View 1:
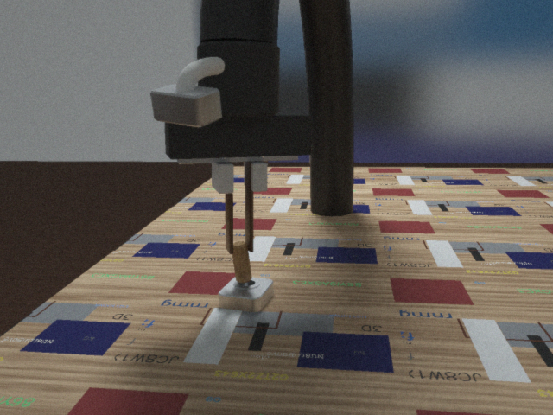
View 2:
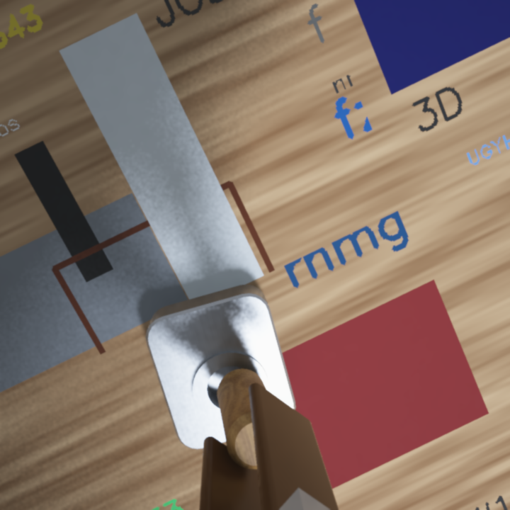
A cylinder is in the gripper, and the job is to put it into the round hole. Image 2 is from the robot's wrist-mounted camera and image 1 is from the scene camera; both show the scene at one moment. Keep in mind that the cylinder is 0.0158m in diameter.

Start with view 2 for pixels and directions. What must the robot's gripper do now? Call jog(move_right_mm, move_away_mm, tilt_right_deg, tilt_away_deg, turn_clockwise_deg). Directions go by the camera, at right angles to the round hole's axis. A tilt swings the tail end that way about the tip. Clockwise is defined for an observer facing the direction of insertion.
jog(-3.1, 0.0, -4, 4, 0)
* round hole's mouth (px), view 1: x=247, y=282
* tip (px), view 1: x=244, y=280
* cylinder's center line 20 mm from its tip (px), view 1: x=241, y=261
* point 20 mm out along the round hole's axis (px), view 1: x=246, y=263
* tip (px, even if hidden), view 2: x=240, y=390
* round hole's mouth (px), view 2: x=230, y=388
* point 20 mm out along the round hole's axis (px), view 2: x=233, y=418
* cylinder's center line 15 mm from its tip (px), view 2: x=246, y=407
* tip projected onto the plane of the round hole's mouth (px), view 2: x=240, y=387
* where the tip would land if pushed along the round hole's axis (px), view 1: x=244, y=282
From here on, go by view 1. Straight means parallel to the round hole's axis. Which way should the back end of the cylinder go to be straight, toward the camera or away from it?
Away from the camera, by 2°.
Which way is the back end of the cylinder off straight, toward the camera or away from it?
Toward the camera, by 2°.
